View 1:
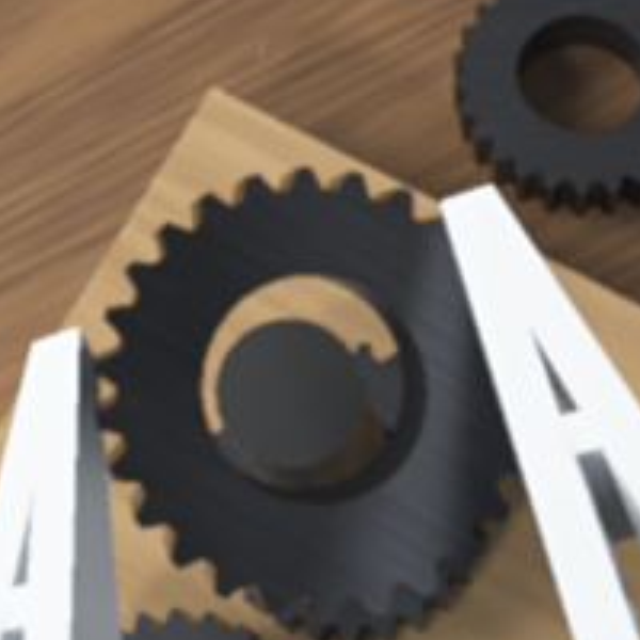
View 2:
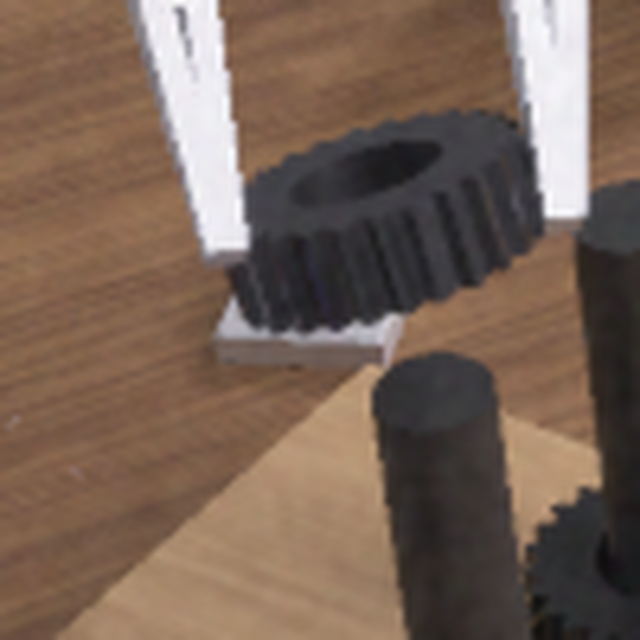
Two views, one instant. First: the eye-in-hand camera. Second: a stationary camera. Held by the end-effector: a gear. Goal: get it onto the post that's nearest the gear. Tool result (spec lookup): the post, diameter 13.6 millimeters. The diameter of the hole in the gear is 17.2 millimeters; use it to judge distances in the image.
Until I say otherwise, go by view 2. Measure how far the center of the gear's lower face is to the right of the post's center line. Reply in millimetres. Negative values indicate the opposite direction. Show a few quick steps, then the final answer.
Bottom at [395, 266], post at [433, 391]
Gap along the axis ≈ 15.0 mm
Pushed straight on, it lands at [411, 377]
Its miss has a component of 19.0 px to the left
Scale that way ≈ 9.39 px/mm
Offset = 19.0 / 9.39 = 2.0 mm
Answer: -2.0
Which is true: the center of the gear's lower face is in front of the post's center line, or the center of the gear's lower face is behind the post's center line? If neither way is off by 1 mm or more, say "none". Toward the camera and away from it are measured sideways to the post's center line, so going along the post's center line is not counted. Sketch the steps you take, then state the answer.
View 2: bottom at [395, 266], post at [433, 391]
View 1: bottom at [298, 381], post at [288, 391]
Let g be the gap along the axis, d the offset away from view 2's camera, and s the offset to the right in view 2
s ≈ -2.0 mm
In view 2 it looks 13.7 mm out along the axis: 0.79 g + 0.61 d = 13.7
In view 1 it looks 0.3 mm out along the axis: 0.24 g - 0.93 d + 0.27 s = 0.3
Solving: g = 15.0 mm, d = 3.0 mm
Answer: behind
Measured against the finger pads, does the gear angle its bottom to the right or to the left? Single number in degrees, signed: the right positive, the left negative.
14
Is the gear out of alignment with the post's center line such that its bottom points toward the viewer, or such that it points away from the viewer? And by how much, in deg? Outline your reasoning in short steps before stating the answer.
If it were straight, the gear would be seen about 54° from end-on
It's seen about 72° from end-on
Its back end leans 72 - 54 = 18° away from the viewer, so its bottom points toward the viewer
Answer: 18° toward
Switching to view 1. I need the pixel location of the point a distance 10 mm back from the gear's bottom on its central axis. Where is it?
[314, 388]
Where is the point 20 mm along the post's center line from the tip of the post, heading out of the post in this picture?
[259, 337]
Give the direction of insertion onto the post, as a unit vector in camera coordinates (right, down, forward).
[0.24, 0.43, 0.87]
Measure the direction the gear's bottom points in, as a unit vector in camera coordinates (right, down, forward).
[0.03, 0.17, 0.98]
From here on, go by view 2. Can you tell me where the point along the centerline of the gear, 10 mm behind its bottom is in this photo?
[367, 180]
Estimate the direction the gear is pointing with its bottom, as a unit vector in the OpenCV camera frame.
[0.26, 0.92, 0.30]
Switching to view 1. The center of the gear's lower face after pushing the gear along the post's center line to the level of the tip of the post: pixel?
[317, 419]
